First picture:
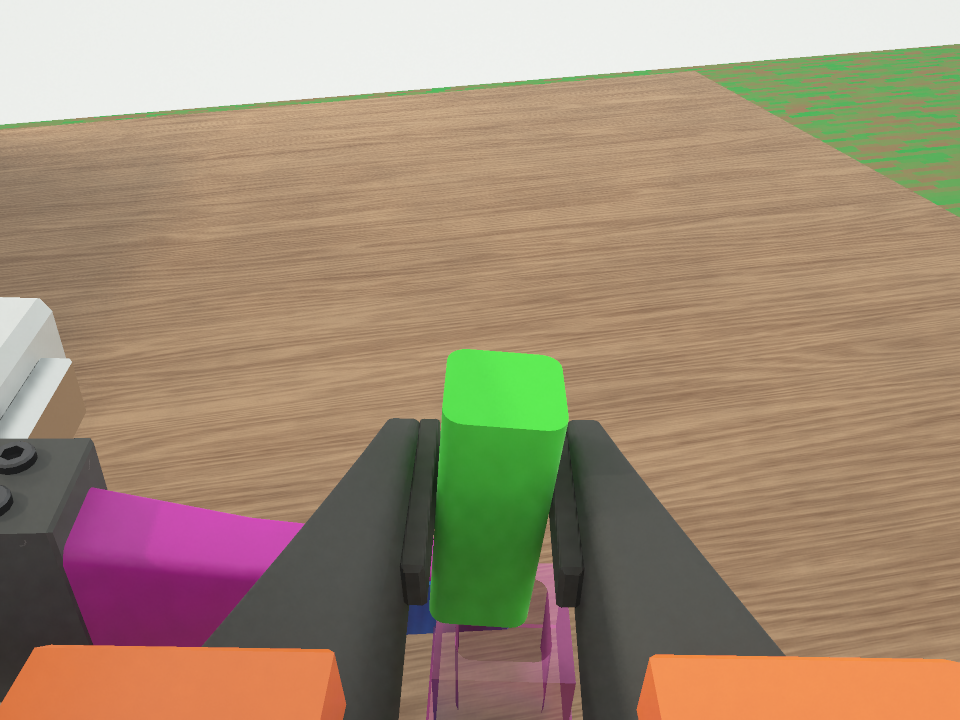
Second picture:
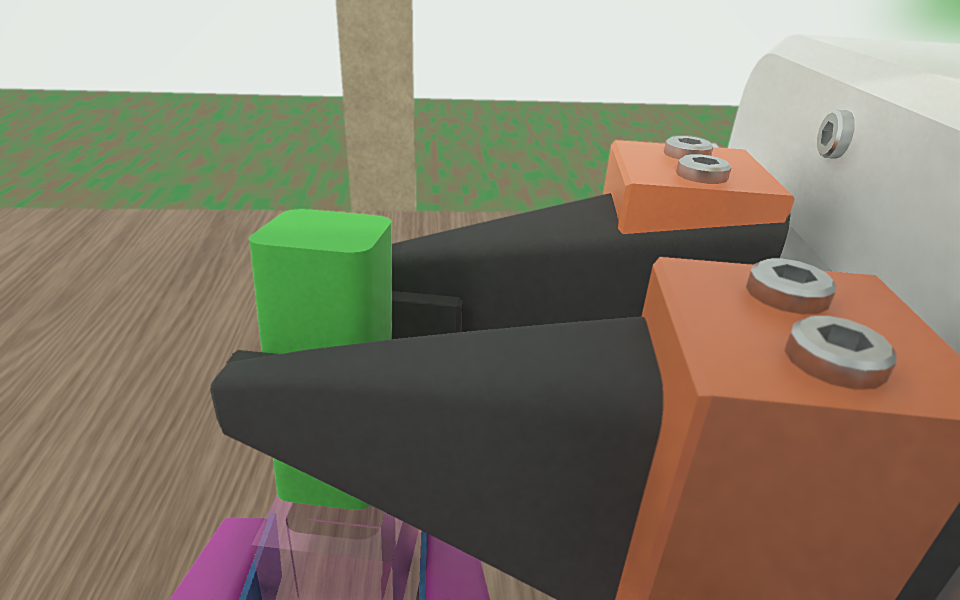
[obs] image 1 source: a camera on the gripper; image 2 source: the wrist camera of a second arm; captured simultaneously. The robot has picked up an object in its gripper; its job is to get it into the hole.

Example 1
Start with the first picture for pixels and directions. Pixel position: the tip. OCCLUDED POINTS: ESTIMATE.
(479, 582)
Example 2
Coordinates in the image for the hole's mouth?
(503, 617)
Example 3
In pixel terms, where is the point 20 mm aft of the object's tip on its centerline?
(494, 465)
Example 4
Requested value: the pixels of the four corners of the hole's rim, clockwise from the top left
(458, 576), (547, 578), (553, 662), (453, 660)
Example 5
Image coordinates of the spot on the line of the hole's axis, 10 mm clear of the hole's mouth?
(506, 568)
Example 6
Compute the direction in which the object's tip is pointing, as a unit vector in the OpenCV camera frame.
[-0.08, 0.80, 0.59]
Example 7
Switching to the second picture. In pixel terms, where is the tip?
(336, 471)
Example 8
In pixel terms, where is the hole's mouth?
(342, 498)
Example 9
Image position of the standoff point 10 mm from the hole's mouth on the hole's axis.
(337, 440)
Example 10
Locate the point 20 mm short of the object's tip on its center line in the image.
(329, 323)
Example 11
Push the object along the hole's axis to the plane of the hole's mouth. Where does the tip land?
(340, 518)
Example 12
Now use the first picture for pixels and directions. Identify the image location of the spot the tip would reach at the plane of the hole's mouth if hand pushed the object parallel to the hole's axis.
(478, 622)
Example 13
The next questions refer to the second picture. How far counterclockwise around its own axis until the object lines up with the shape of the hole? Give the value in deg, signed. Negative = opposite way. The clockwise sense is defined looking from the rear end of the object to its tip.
0
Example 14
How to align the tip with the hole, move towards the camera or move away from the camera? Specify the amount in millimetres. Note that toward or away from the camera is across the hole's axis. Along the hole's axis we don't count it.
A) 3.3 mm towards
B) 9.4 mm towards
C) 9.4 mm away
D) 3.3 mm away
D
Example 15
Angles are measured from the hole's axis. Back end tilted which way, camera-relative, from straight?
Away from the camera.
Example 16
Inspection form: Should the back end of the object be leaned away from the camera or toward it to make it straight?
The back end should be leaned 3° toward the camera.
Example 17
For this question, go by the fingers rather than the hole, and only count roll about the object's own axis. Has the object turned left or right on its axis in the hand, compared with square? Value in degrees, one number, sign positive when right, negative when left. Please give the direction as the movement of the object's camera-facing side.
0
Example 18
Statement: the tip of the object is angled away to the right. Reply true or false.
false
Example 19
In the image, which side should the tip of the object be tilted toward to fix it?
Right
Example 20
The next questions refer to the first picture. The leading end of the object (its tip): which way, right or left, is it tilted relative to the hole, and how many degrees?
Left, 4°
